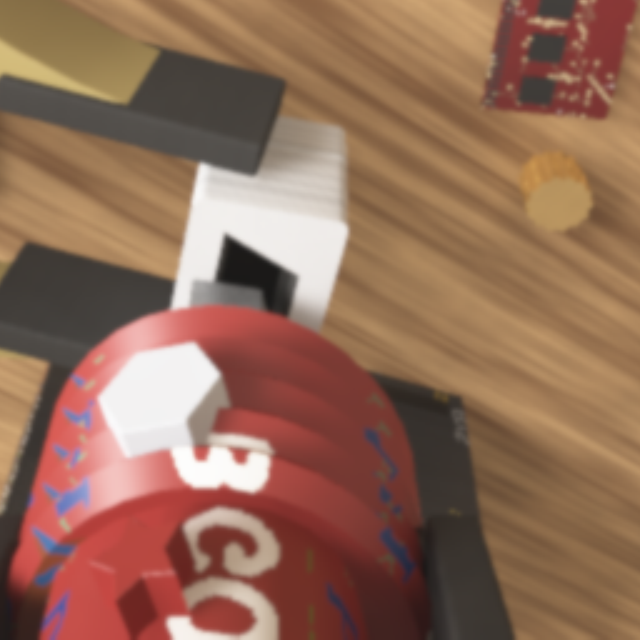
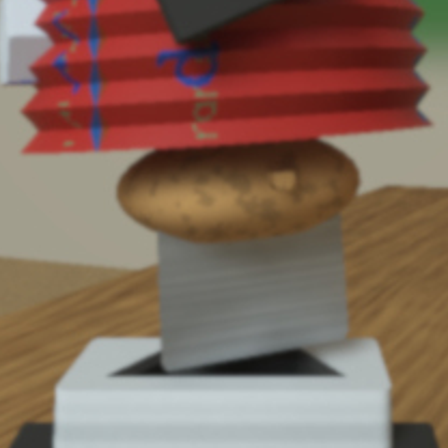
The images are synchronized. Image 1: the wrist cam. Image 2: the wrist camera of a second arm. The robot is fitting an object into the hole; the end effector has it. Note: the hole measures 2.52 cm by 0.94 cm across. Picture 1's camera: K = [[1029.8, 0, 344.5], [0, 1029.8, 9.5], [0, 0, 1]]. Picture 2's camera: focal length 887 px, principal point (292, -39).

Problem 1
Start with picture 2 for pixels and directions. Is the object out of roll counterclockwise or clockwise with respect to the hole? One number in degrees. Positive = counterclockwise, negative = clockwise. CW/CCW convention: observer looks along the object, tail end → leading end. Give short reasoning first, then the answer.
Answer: Across its leading end, its midline runs from (161, 361) to (325, 332)
Matched to the hole, that would run from (159, 352) to (334, 341)
So it's rolled about 23° counterclockwise
=> 23
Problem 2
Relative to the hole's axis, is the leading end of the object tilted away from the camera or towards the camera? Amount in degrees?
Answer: Towards, 2°
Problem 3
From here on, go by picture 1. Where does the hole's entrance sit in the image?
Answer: (247, 317)
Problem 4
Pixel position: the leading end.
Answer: (243, 338)
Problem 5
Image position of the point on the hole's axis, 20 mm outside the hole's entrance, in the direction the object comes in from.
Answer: (235, 433)
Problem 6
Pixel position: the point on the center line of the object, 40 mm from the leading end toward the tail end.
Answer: (228, 603)
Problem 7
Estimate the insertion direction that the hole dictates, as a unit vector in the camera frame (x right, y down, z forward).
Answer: [-0.01, -0.44, 0.90]
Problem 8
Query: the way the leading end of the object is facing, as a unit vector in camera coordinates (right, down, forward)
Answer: [-0.05, -0.39, 0.92]
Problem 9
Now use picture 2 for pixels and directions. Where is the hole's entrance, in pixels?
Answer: (229, 361)
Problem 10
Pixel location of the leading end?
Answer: (247, 346)
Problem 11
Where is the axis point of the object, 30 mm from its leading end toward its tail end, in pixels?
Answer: (234, 100)
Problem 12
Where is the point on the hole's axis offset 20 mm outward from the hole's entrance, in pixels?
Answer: (230, 194)
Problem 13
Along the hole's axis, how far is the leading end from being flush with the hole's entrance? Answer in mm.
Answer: 1.7 mm
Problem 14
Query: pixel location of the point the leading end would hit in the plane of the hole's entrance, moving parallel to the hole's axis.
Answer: (247, 361)
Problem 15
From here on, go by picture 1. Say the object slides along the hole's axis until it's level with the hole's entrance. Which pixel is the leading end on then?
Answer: (244, 329)
